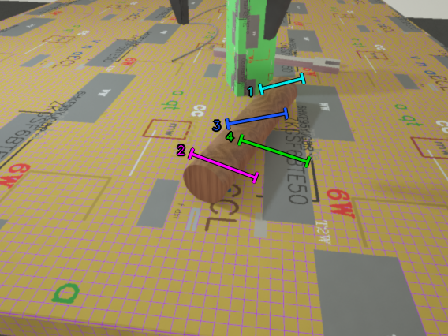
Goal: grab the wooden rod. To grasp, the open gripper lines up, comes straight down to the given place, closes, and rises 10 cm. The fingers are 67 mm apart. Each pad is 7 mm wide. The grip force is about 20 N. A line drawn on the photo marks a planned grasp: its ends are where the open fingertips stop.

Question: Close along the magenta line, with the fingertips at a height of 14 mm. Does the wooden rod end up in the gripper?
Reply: Yes.
